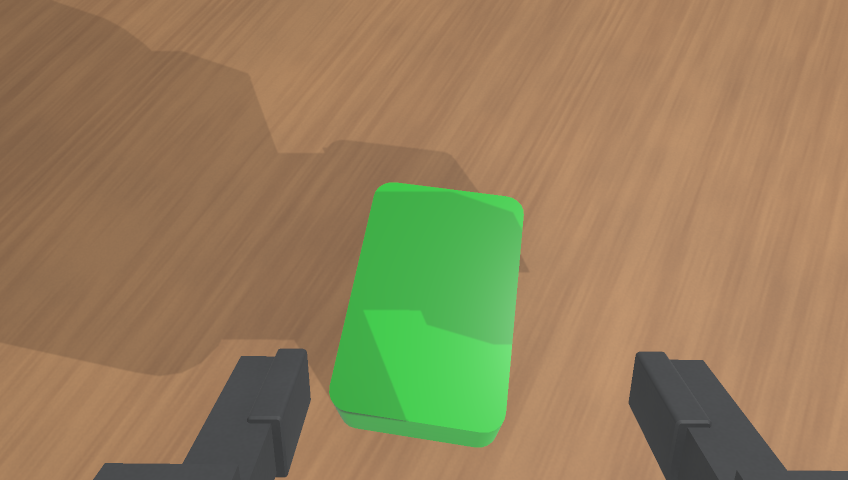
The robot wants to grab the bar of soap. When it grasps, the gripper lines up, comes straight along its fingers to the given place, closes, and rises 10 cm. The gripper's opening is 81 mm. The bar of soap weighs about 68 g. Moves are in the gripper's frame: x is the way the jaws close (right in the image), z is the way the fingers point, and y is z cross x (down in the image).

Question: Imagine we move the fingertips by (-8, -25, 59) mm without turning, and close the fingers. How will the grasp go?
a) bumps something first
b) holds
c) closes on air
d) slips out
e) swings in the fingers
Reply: b

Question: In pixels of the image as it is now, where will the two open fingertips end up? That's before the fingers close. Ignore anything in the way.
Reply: (315, 206) and (562, 207)

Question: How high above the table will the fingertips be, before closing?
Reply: 22 mm

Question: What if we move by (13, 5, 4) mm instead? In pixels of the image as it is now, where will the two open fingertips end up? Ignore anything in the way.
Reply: (362, 383) and (673, 386)

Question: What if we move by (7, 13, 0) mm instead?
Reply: (338, 419) and (651, 422)

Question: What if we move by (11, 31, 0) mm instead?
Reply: (356, 474) and (656, 477)

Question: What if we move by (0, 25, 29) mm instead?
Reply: (332, 390) and (592, 392)

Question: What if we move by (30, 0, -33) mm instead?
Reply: (428, 469) and (833, 473)
